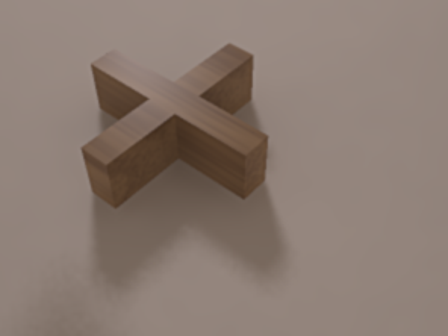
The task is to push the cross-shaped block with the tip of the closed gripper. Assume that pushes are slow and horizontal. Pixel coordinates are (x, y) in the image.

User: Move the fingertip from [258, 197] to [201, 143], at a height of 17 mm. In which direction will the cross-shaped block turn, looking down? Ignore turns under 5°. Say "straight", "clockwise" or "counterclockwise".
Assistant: counterclockwise
